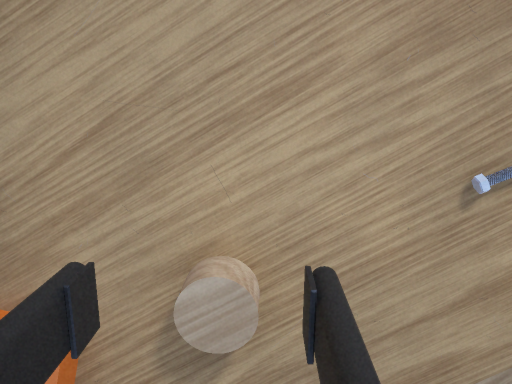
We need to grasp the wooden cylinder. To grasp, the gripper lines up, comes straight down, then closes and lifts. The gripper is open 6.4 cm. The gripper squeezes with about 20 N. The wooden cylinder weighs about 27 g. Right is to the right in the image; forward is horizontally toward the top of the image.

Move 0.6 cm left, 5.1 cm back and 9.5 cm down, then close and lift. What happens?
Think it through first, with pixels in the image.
Open fingertips: (163, 295) and (274, 298)
Their height above the table: 0.9 cm
Way in: clear.
The fingers overlap it by 1.9 cm from their tips.
Width at the pads: 4.4 cm
Once gripped, the pads press on it head-on.
Weight: about 27 g
Center of mass: (219, 302), 0.1 cm horizontally from the middle of where it's gripped
The pads can hold that.
Answer: It's held firmly, and lifts cleanly.
